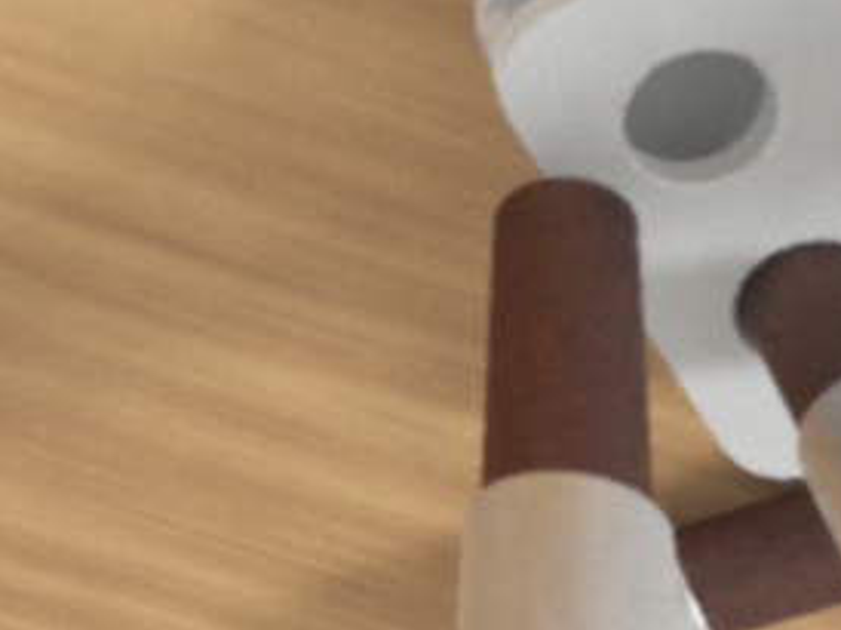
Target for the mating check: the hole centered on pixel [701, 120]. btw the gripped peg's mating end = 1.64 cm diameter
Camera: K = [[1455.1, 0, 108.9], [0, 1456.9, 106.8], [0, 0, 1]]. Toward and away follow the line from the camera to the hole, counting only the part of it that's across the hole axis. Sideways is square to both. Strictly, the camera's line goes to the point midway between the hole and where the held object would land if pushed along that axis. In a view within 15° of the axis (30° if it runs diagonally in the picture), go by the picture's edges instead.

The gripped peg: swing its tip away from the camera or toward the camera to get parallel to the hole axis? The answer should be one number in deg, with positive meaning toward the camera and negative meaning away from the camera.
-11

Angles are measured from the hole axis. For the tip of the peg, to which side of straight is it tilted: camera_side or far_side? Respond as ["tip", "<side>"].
["tip", "camera_side"]

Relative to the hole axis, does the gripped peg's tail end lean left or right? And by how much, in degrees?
14° left

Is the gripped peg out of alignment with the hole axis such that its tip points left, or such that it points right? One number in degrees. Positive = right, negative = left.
14

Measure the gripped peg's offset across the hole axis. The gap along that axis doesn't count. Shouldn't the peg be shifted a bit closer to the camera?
Yes

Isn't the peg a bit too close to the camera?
No
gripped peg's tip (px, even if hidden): [565, 219]
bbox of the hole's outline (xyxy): [625, 53, 780, 185]
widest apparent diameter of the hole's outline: 158 px
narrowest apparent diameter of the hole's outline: 129 px
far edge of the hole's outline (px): [727, 179]
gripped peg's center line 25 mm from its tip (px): [565, 389]
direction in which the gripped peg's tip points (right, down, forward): [0.22, -0.66, 0.72]
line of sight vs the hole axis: 30°
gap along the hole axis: 3.7 mm
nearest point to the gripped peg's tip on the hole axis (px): [710, 135]
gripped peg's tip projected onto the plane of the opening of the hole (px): [559, 204]
